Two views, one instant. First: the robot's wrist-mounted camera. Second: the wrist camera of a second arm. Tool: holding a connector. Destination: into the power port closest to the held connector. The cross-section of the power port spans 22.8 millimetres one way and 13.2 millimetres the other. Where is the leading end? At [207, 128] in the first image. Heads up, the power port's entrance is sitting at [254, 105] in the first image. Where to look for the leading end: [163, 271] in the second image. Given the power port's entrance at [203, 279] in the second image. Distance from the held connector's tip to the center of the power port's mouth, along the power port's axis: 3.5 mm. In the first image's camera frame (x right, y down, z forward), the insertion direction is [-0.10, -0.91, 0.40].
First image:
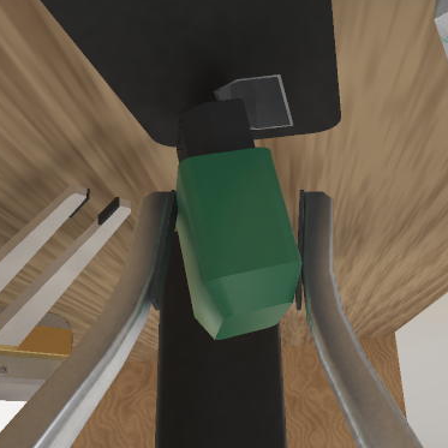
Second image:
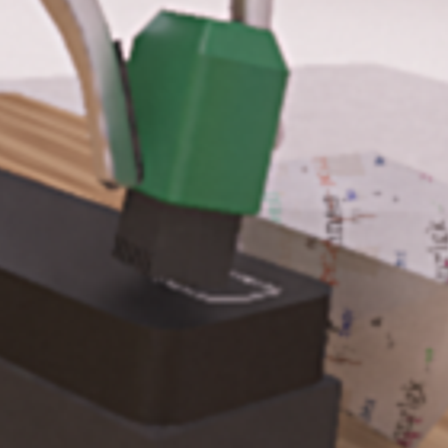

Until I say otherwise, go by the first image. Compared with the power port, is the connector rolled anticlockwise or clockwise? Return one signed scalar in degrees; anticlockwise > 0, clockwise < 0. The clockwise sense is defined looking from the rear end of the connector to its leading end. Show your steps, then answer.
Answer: Across its leading end, its midline runs from [177, 131] to [235, 124]
Matched to the power port, that would run from [178, 136] to [235, 120]
So it's rolled about 19° clockwise
Answer: -19

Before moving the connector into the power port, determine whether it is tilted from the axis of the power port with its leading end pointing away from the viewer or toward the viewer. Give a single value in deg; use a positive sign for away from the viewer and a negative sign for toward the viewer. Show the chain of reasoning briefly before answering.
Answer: If it were straight, the connector would be seen about 64° from end-on
It's seen about 61° from end-on
Its rear end leans 64 - 61 = 3° toward the viewer, so its leading end points away from the viewer
Answer: 3

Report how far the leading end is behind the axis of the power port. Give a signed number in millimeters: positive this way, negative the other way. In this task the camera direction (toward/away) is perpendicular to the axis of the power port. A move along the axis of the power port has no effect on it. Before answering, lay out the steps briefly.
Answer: The first image: leading end at [207, 128], power port at [254, 105]
The second image: leading end at [163, 271], power port at [203, 279]
Let g be the gap along the axis, d the offset away from the first image's camera, and s the offset to the right in the first image
s ≈ -10.5 mm
In the first image it looks 4.4 mm out along the axis: 0.88 g + 0.47 d + 0.02 s = 4.4
In the second image it looks 0.9 mm out along the axis: 0.96 g - 0.24 d + 0.17 s = 0.9
Solving: g = 3.6 mm, d = 3.1 mm
Answer: 3.1

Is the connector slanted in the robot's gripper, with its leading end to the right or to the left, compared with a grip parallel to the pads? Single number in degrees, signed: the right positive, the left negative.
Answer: -17

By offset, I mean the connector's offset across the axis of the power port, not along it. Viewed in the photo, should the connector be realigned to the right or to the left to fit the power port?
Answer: Right

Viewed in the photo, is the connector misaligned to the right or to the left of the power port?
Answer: Left
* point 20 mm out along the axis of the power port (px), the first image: [259, 191]
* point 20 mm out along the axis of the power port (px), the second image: [212, 167]
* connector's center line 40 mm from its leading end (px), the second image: [212, 37]
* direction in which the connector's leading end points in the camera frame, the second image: [-0.21, 0.97, 0.14]
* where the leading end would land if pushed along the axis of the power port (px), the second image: [162, 291]
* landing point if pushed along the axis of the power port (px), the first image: [206, 113]
